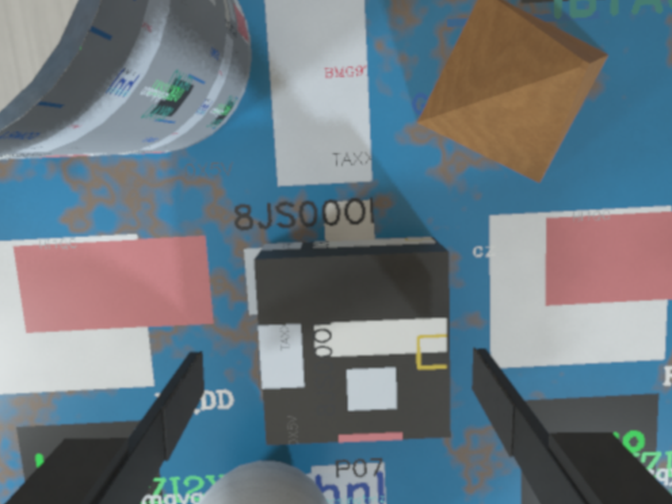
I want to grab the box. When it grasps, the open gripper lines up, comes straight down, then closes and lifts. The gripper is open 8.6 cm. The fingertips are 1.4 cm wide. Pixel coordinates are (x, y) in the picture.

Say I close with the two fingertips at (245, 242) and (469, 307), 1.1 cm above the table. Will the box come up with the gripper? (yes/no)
yes
